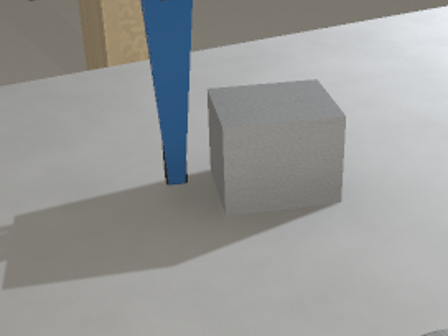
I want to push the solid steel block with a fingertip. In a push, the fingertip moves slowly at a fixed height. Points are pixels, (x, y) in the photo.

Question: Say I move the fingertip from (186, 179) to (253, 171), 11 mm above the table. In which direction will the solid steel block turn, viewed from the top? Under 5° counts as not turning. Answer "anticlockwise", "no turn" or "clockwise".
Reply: no turn
